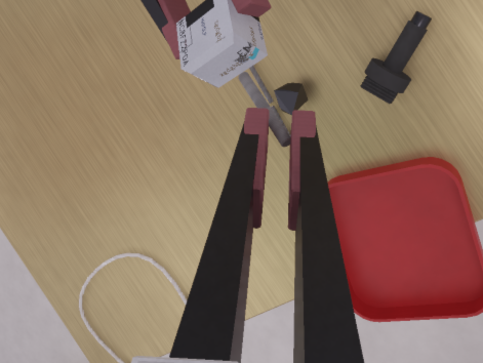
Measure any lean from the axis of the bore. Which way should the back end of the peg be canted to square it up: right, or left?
It should be canted left.
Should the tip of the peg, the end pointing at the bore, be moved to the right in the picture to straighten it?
Yes
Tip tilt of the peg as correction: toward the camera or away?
As correction, the tip should be tilted 8° toward the camera.
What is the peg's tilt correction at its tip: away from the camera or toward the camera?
The tip needs 8° toward the camera.
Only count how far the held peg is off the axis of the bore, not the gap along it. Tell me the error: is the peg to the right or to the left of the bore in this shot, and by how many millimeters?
To the left, 1.2 millimeters
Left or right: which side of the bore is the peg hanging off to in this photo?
left
